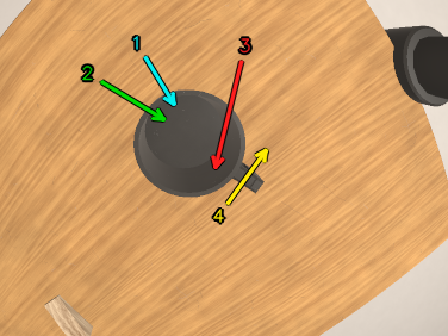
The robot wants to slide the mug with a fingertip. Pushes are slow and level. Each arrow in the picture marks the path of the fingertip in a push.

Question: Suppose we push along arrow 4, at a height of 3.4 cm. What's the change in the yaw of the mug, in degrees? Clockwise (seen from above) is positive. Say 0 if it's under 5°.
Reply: -34

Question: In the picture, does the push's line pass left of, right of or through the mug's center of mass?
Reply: Right of it

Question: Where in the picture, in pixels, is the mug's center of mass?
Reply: (192, 139)

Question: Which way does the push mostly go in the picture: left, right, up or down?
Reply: up
